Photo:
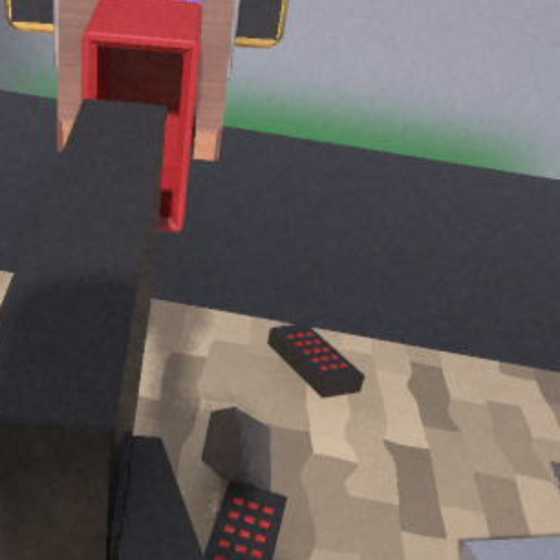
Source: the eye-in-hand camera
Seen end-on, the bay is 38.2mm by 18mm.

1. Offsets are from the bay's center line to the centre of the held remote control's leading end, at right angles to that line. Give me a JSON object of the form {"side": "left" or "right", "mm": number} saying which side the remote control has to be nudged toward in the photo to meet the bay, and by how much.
{"side": "right", "mm": 0.7}
